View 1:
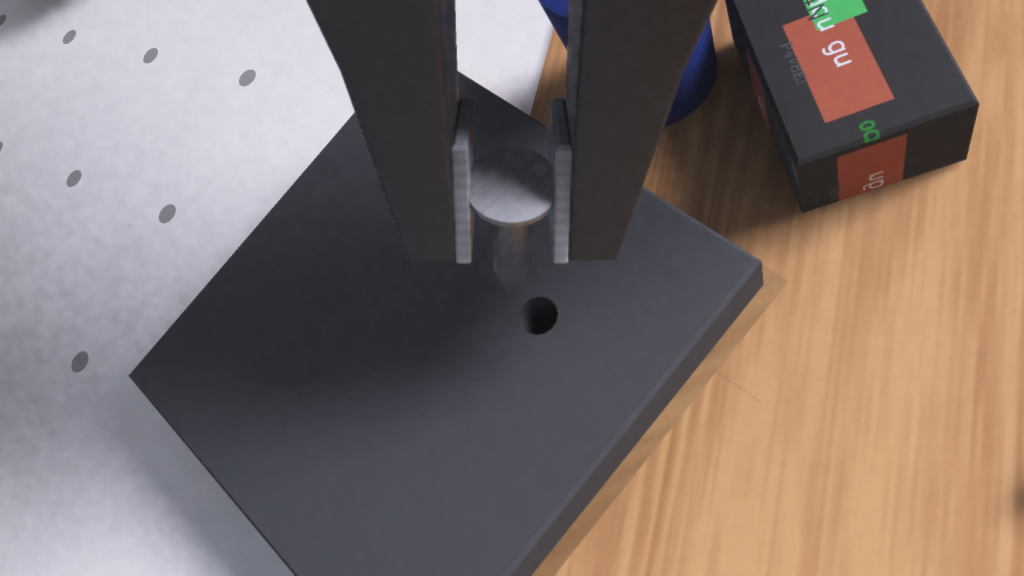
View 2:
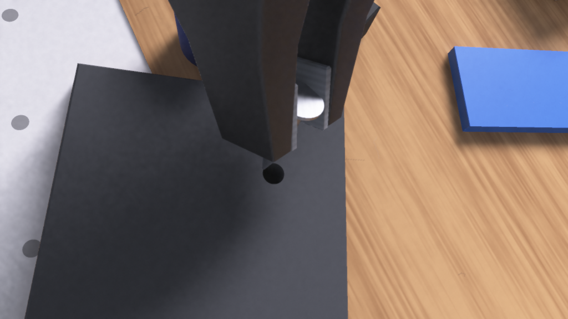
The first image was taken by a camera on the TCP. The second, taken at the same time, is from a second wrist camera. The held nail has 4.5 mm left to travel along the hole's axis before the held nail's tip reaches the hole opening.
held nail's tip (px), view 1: (512, 294)
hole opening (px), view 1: (538, 315)
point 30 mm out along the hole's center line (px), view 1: (472, 243)
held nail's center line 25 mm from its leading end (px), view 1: (512, 197)
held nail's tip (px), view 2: (263, 168)
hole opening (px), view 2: (273, 173)
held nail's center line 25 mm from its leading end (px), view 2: (295, 106)
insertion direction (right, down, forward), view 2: [-0.24, 0.31, 0.92]
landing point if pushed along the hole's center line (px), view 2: (260, 172)
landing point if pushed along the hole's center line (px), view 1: (520, 303)
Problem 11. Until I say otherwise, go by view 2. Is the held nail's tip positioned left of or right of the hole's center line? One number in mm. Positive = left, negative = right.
+3.8
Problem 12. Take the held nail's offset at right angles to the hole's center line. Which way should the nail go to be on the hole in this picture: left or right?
right
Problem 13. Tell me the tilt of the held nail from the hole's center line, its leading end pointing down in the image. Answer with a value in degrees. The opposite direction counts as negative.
+19.2
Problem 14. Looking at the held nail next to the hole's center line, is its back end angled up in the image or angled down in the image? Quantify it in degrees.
up, 19.2 degrees
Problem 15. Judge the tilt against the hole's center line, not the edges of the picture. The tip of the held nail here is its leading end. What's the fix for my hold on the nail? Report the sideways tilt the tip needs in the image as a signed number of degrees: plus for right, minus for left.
6.7°
